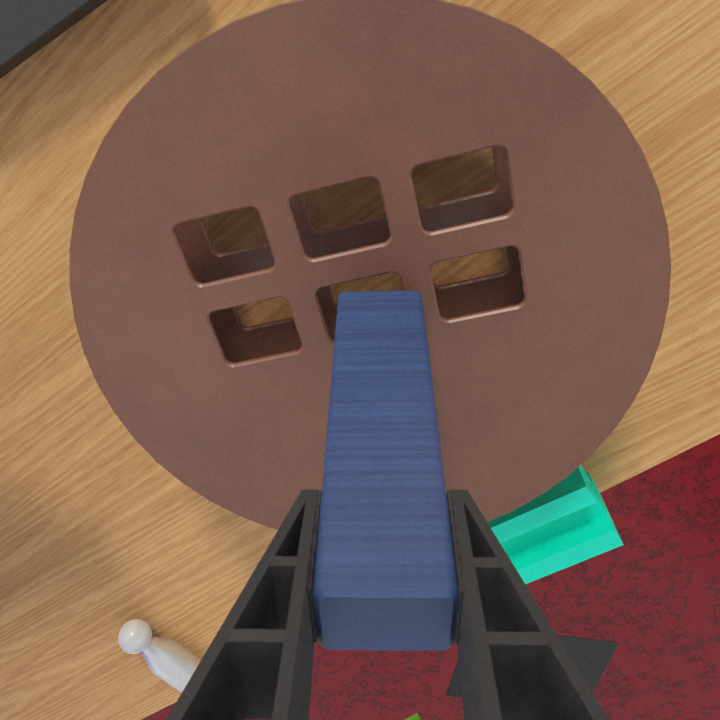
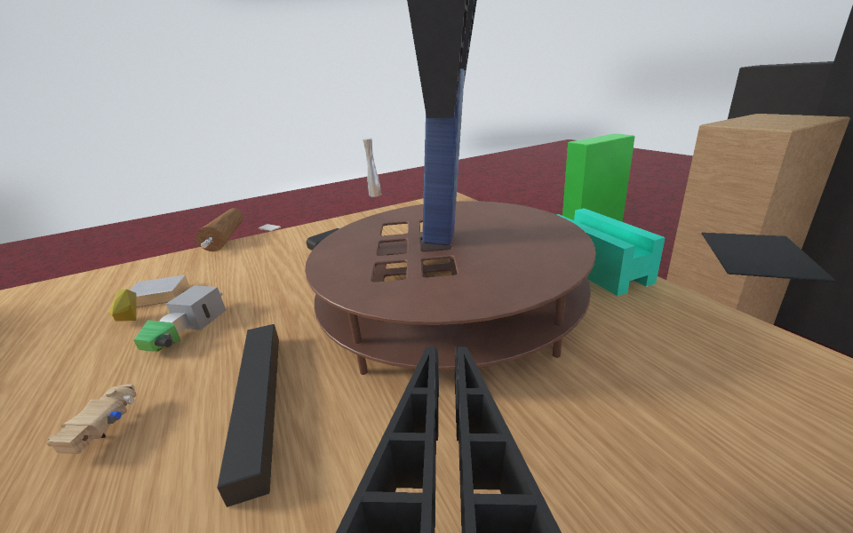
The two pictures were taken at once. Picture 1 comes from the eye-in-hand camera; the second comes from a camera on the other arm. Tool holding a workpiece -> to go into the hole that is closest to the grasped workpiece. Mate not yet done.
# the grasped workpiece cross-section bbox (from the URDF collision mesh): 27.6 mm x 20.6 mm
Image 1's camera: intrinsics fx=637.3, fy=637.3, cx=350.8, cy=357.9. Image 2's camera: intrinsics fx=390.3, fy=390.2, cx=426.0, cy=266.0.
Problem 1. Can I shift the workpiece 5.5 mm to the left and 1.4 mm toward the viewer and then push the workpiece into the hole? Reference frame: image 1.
Not yet. Swing the workpiece's tail end 6 deg toward the viewer, pivoting on its leading end. Turn it 12 deg anticlockwise, as seen from its tail end. Then make that move, and guide it straight in.
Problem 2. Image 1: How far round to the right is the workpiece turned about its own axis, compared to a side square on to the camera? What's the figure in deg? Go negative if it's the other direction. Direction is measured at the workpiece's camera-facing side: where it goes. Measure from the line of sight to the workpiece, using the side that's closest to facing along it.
0
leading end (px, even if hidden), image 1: (380, 315)
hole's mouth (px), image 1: (363, 309)
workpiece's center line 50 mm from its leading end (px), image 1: (381, 412)
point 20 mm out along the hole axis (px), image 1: (362, 336)
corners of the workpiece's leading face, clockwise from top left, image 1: (341, 293), (418, 291), (417, 337), (344, 338)
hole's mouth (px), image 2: (435, 242)
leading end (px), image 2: (438, 237)
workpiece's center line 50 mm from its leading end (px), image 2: (441, 170)
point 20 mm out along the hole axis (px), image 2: (433, 216)
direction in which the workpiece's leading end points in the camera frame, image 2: [-0.03, 0.89, 0.46]
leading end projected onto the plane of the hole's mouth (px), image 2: (438, 239)
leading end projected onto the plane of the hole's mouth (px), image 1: (380, 313)
